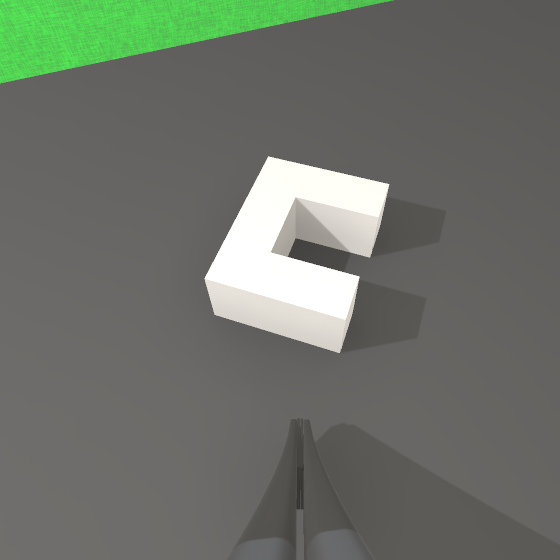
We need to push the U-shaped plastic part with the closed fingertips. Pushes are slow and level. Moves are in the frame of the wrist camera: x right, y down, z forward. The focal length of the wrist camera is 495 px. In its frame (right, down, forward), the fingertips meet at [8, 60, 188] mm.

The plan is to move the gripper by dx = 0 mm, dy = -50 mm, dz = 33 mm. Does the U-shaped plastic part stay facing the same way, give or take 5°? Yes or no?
Yes
